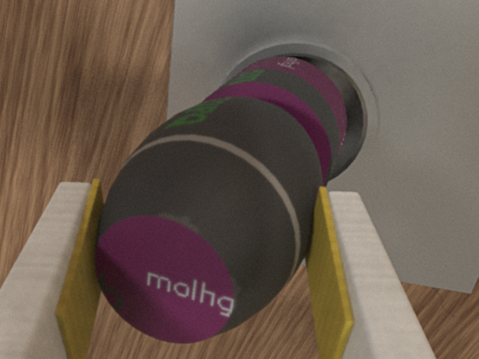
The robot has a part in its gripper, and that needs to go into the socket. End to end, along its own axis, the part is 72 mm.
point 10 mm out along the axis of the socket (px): (292, 142)
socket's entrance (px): (292, 126)
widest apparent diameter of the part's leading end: 120 px
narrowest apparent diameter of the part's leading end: 113 px
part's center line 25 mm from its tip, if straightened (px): (280, 164)
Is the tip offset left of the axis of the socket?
yes
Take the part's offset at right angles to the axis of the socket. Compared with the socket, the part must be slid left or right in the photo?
Right
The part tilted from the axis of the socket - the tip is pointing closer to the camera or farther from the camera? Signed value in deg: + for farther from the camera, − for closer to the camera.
4
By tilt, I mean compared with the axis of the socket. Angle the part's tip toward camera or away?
toward
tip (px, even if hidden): (283, 119)
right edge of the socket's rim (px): (363, 128)
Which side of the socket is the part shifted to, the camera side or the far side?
The camera side, 3.6 mm.
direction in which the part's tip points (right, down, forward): [0.32, -0.42, 0.85]
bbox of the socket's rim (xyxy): [223, 57, 363, 186]
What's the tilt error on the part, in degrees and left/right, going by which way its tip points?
11° right
